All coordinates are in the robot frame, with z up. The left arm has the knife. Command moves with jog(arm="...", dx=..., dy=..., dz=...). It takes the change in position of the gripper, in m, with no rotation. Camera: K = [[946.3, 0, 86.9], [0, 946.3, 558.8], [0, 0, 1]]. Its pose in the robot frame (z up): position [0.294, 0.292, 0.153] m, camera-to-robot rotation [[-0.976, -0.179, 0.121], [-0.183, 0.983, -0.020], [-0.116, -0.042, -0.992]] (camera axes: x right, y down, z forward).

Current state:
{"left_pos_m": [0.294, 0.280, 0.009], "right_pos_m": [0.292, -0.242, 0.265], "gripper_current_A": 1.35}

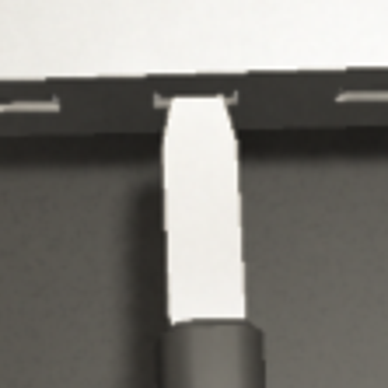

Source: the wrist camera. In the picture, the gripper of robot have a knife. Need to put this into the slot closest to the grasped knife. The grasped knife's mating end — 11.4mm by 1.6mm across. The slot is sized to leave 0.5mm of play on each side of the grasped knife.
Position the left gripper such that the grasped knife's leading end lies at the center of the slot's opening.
jog(arm="left", dx=0.001, dy=-0.003, dz=-0.006)
